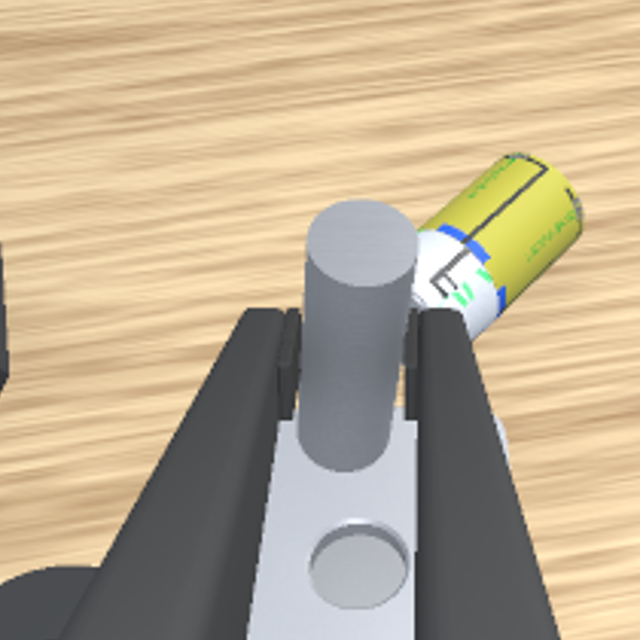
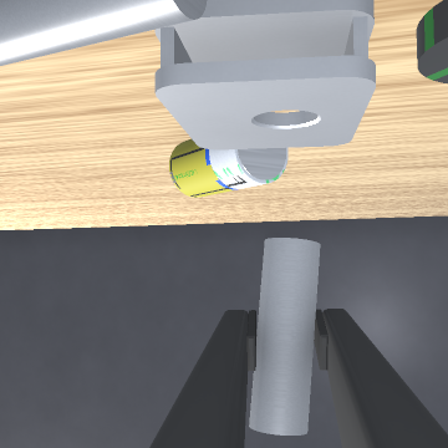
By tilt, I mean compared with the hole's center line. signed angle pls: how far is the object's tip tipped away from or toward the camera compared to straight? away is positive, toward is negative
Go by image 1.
+7°
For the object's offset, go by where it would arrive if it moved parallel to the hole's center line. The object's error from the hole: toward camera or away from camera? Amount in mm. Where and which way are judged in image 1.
Away from camera, 3.9 mm.
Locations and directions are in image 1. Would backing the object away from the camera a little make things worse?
Yes
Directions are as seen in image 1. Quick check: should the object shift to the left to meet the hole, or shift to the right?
It should shift to the right.
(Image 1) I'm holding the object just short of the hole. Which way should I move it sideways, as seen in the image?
Right.
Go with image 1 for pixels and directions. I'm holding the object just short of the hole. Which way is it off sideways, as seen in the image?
Left.
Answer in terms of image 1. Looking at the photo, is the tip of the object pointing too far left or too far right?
It's pointing too far left.
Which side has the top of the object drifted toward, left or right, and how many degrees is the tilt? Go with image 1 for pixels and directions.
Right, 5°
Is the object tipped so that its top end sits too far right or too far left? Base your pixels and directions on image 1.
right
